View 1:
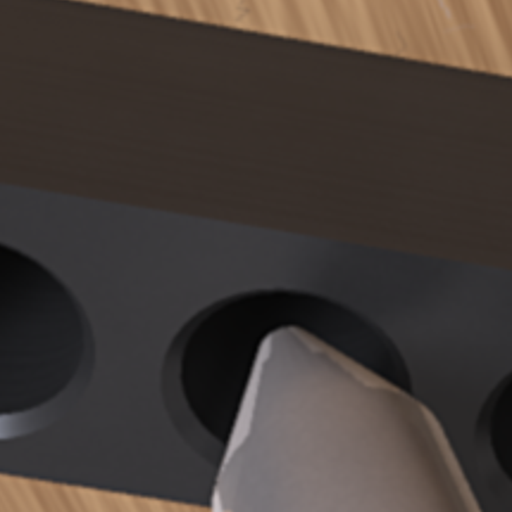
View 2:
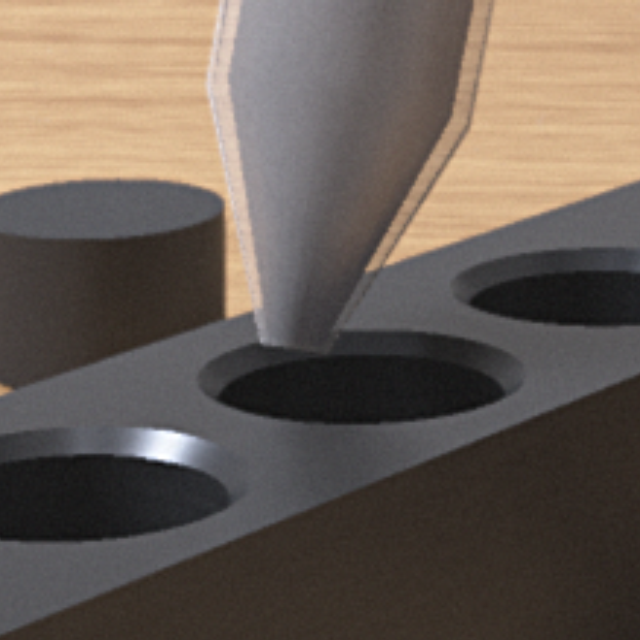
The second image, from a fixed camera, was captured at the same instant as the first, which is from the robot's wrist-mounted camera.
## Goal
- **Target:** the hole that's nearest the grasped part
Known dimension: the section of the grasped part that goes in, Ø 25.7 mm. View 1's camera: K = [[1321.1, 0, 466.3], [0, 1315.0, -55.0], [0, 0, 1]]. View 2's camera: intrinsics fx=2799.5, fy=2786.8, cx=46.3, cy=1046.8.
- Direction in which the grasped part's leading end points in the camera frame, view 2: [-0.17, 0.96, 0.21]

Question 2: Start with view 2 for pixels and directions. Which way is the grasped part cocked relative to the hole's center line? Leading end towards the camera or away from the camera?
Towards

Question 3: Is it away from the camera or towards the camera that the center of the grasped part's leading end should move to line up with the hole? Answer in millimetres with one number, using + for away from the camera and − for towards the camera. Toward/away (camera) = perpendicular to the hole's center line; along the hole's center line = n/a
-4.3

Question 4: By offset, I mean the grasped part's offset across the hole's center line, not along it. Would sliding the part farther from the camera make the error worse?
Yes

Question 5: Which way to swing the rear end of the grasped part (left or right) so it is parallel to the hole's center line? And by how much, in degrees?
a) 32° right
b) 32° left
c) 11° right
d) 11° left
d

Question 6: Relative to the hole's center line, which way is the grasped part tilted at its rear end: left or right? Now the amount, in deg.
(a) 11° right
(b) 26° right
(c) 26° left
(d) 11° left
a
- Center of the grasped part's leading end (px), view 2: [293, 350]
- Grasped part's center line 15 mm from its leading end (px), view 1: [315, 433]
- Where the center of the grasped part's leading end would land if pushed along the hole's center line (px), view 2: [293, 363]
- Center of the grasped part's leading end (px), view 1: [285, 349]
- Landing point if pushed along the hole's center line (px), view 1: [287, 342]
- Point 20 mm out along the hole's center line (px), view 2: [363, 163]
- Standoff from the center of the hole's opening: 1.3 mm
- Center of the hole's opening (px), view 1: [286, 392]
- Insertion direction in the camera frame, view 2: [0.05, 0.87, 0.50]
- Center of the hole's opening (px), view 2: [360, 374]

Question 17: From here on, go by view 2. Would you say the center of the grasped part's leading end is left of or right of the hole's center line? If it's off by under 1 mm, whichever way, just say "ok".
Left

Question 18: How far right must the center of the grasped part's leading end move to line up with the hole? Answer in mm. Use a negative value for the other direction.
6.5
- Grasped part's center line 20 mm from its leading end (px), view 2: [332, 140]

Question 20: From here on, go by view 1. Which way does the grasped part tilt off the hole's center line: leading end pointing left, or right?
Left
